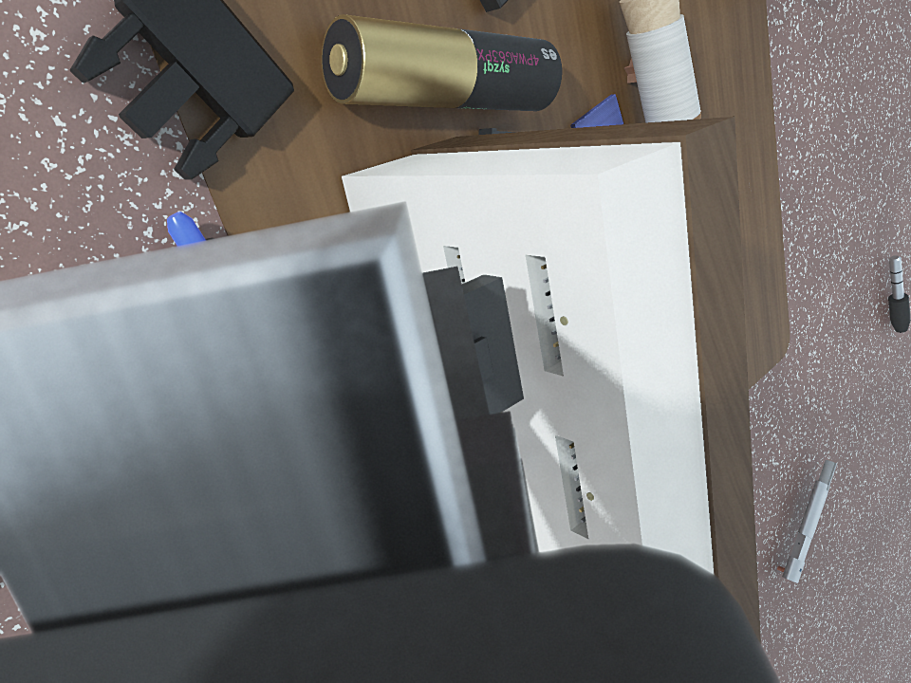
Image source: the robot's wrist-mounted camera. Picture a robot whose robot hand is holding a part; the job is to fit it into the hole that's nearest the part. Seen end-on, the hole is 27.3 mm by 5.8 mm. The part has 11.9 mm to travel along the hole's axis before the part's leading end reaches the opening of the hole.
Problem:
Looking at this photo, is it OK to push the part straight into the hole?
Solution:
Yes. It's lined up and straight, so guide it straight in.

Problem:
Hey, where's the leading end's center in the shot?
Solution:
[505, 337]

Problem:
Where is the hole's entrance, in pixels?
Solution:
[544, 316]

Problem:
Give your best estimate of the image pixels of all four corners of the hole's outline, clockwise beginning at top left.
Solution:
[525, 254], [545, 256], [563, 376], [544, 371]

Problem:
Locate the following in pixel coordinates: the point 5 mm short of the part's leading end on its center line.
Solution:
[487, 346]

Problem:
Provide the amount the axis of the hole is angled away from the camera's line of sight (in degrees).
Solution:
50

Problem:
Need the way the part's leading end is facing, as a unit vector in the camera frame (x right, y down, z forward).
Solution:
[0.75, -0.38, 0.54]

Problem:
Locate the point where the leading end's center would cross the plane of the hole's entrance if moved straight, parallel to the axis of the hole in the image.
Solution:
[544, 316]

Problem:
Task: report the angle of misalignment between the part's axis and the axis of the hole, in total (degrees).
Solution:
0
